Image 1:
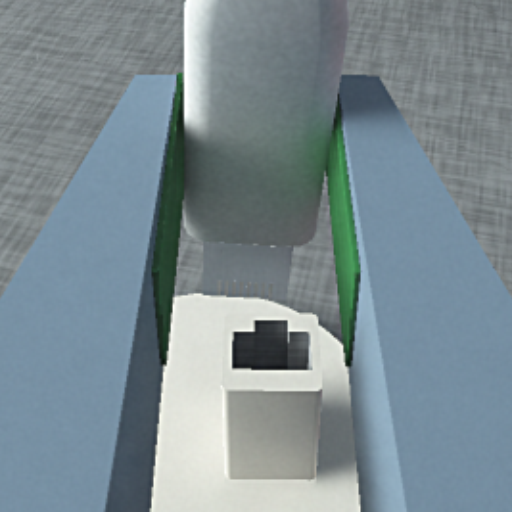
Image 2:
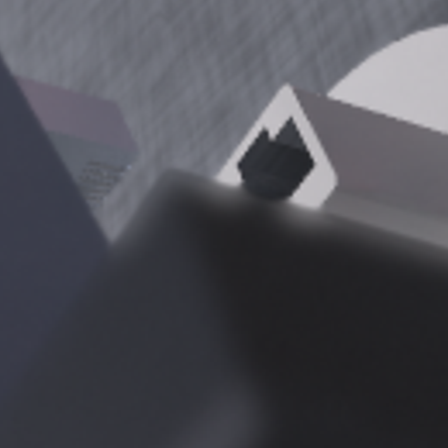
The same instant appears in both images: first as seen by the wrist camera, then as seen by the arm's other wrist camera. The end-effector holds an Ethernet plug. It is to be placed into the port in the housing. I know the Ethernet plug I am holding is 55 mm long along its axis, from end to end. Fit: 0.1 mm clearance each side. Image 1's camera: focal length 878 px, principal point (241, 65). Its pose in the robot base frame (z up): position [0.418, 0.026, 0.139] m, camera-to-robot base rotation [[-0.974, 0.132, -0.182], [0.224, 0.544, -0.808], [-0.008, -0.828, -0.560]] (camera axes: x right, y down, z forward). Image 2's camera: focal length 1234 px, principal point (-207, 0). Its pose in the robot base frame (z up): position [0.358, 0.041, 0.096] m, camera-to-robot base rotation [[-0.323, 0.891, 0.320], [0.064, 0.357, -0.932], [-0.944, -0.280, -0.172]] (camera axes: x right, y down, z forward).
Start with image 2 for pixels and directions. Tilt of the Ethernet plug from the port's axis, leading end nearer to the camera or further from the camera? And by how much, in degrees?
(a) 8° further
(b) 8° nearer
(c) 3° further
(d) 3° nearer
a

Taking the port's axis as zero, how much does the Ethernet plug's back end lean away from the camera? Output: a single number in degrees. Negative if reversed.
-8

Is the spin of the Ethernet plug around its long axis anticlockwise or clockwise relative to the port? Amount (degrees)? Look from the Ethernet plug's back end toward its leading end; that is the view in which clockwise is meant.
1° clockwise

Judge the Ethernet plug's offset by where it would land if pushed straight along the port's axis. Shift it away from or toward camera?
Toward

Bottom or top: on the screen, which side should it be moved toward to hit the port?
top
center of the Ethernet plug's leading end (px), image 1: (244, 278)
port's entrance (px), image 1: (271, 350)
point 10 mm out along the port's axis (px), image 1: (272, 305)
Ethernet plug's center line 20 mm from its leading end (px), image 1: (252, 184)
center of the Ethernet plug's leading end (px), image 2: (97, 171)
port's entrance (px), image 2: (268, 185)
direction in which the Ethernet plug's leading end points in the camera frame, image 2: [0.92, 0.25, 0.30]
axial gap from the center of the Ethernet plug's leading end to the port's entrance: 15 mm
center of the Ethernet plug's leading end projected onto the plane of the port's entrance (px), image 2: (245, 214)
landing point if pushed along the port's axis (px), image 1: (245, 349)

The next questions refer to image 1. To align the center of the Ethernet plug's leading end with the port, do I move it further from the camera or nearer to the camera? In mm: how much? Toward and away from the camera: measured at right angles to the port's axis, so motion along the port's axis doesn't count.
0 mm
